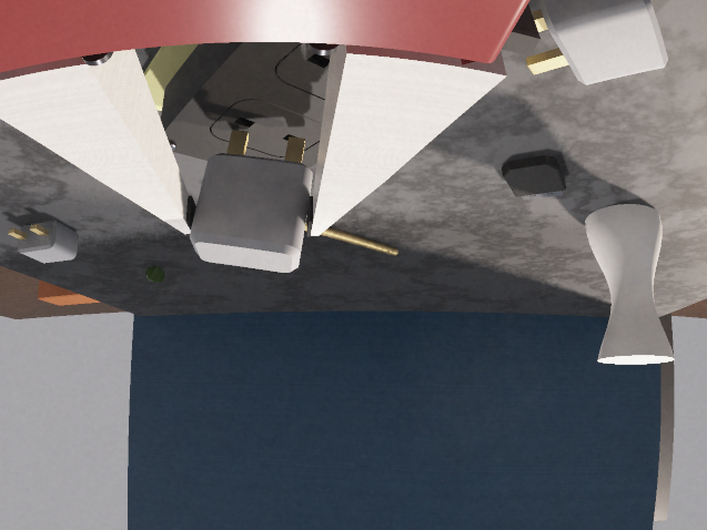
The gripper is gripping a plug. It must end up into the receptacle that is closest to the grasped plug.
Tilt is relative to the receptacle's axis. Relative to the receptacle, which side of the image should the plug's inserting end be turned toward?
Left

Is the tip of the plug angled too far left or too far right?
Too far right

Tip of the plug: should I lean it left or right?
Left.

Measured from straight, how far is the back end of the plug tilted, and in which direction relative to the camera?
3°, toward the camera

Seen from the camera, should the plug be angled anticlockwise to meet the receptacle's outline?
No

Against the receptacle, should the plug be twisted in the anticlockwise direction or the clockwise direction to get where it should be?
clockwise
